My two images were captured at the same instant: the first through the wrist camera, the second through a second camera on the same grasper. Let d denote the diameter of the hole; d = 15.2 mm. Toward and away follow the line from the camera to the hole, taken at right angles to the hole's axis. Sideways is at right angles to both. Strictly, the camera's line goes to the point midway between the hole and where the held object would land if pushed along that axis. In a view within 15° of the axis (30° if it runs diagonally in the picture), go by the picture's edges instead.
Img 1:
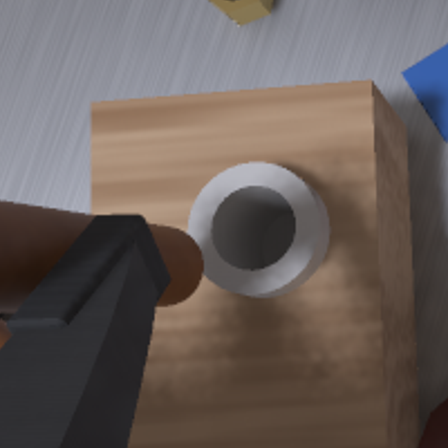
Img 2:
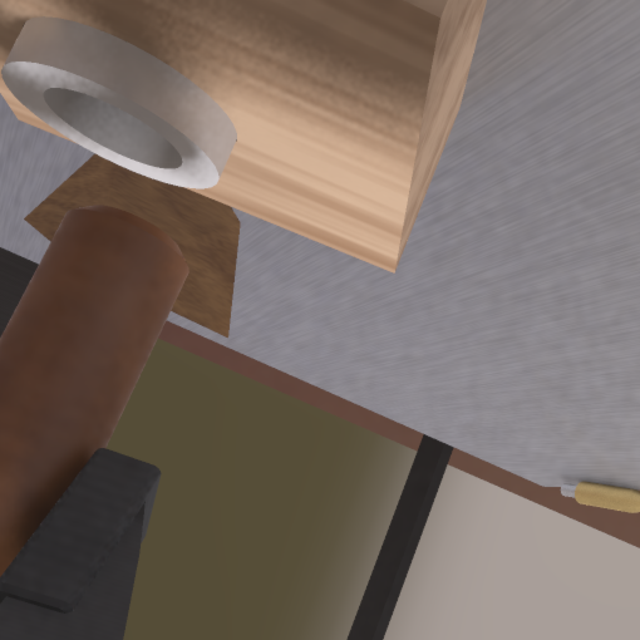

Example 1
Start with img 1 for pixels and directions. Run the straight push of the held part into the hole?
No. Tilt the held part's back end 5 degrees up in the image and 2 degrees away from the camera, pivoting on its leading end. Shift the held part 10.5 mm up in the image and 5.0 mm toward the camera. Then guide it straight in.
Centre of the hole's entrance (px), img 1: (253, 227)
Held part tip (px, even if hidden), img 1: (169, 266)
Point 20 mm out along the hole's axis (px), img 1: (198, 204)
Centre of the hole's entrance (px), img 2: (114, 130)
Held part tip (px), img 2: (135, 231)
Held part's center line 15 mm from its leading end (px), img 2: (73, 355)
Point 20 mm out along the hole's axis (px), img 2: (41, 286)
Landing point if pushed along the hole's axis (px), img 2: (180, 132)
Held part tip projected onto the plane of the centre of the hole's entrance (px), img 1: (206, 275)
